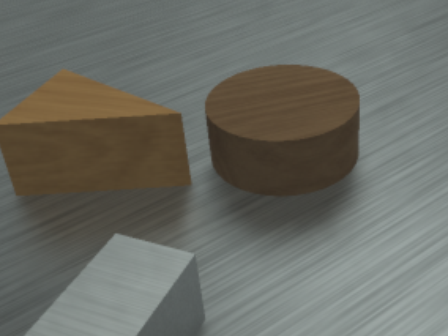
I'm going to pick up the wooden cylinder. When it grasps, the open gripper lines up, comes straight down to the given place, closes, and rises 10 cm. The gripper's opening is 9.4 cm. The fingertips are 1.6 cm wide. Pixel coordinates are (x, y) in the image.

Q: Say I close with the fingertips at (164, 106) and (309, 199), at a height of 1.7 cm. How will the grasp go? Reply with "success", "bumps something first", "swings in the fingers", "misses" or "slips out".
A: slips out
